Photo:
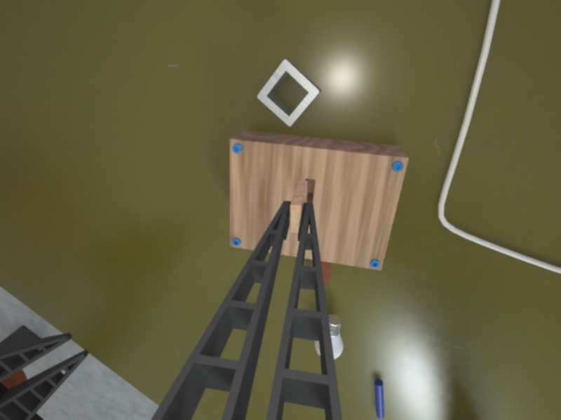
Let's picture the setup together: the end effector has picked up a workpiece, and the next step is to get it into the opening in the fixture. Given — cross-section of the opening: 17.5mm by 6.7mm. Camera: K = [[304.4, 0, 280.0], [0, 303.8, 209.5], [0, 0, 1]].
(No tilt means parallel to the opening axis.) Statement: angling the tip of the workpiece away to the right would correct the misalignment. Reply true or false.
true
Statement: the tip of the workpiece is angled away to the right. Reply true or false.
false
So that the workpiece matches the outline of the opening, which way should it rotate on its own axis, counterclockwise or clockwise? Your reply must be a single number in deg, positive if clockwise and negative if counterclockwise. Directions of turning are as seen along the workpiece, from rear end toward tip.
3
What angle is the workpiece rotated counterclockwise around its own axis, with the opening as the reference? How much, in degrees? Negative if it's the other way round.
3
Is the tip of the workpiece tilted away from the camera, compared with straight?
No
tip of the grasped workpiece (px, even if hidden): (302, 191)
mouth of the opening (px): (308, 191)
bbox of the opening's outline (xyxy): [302, 178, 315, 204]
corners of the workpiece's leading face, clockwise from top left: (299, 180), (306, 181), (305, 202), (298, 202)
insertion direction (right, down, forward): [0.18, -0.39, 0.90]
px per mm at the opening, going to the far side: 1.4
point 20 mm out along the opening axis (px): (305, 203)
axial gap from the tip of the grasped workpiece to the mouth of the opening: 2.4 mm
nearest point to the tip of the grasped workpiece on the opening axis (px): (308, 192)
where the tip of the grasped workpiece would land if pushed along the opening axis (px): (303, 190)
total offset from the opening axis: 3.9 mm
